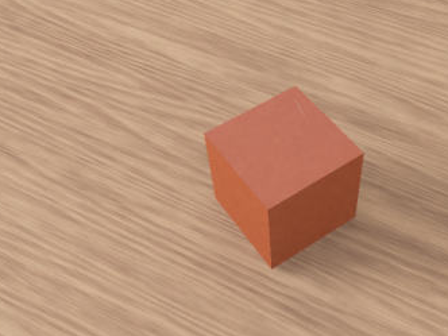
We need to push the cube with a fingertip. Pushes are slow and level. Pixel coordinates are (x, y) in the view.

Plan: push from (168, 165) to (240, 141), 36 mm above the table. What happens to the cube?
It slides, and turns clockwise by about 20° (seen from above).
